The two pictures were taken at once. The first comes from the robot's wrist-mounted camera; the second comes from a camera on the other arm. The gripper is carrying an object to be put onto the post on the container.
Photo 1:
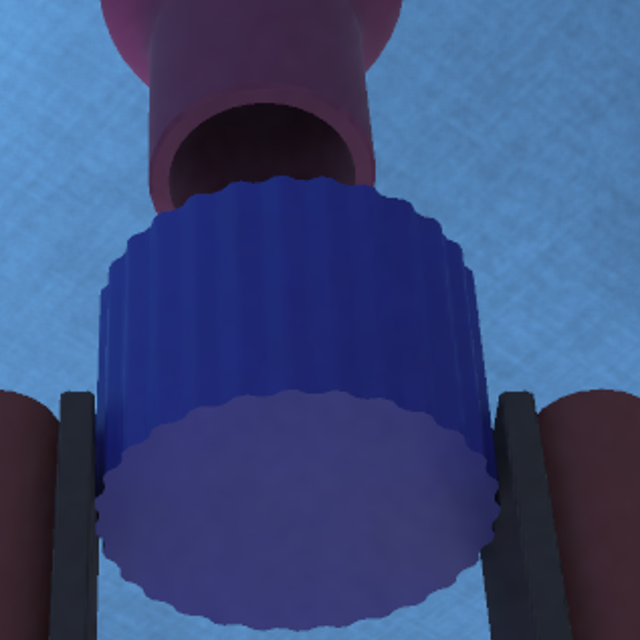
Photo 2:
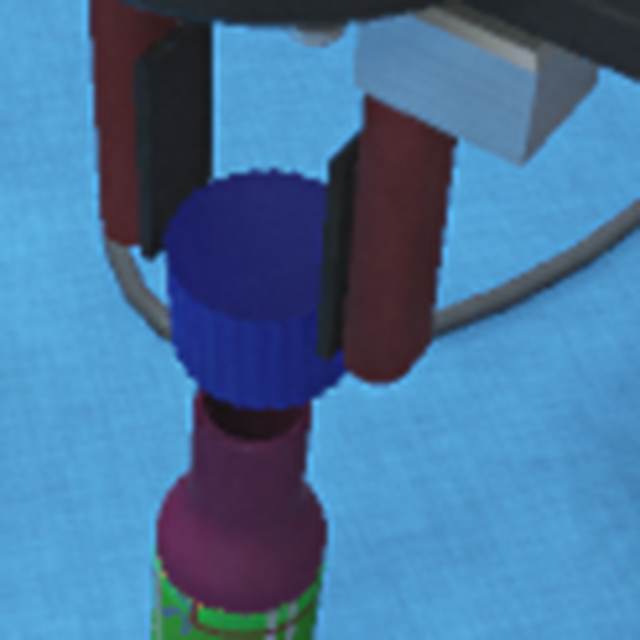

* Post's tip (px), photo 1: [262, 181]
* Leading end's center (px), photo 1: [287, 312]
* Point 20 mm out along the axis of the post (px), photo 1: [273, 399]
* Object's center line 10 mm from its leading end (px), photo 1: [293, 447]
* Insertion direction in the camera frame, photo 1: [0.00, -0.72, 0.70]
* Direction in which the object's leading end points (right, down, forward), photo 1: [0.00, -0.80, 0.60]
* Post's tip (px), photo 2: [253, 403]
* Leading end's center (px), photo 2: [267, 331]
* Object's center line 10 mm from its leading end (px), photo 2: [266, 273]
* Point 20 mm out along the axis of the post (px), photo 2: [264, 278]
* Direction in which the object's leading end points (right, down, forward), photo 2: [0.01, 0.67, 0.74]
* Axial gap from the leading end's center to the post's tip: 13 mm
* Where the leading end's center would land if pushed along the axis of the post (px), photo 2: [260, 407]
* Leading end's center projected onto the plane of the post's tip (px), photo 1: [278, 181]
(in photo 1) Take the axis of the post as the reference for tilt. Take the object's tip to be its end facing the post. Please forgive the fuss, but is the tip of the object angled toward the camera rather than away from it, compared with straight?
Yes
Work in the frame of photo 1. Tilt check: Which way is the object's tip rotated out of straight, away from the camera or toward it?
The tip is rotated 8° toward the camera.
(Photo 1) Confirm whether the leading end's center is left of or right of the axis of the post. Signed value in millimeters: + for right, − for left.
1
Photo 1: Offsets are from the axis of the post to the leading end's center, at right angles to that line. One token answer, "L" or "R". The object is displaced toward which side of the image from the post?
R
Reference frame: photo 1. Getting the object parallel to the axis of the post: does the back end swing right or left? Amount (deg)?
1° right
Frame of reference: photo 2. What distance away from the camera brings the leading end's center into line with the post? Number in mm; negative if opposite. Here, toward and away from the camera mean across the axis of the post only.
1
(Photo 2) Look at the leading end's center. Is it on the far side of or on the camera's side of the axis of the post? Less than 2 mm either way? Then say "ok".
ok
